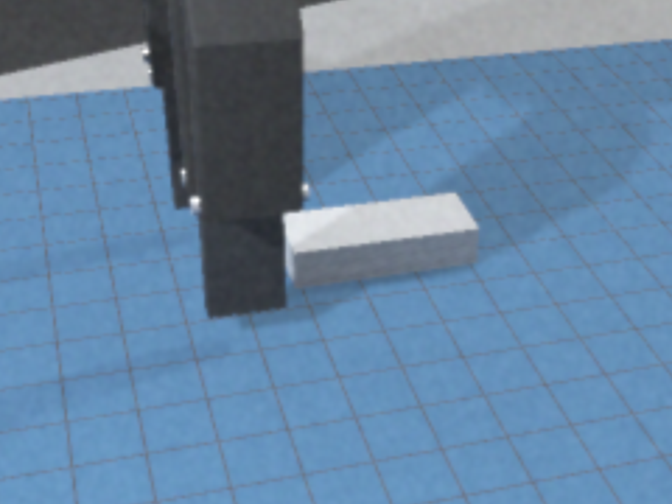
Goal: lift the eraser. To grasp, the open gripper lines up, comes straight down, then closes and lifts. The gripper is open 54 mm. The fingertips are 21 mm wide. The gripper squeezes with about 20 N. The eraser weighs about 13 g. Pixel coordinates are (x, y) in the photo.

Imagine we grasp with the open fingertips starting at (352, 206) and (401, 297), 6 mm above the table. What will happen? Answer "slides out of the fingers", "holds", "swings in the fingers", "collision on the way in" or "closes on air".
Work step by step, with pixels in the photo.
Way in: clear.
The fingers overlap it by 7 mm from their tips.
Width at the pads: 22 mm
Once gripped, the pads press on it head-on.
Weight: about 13 g
Center of mass: (378, 239), 2 mm horizontally from the middle of where it's gripped
The pads can hold that.
Answer: holds
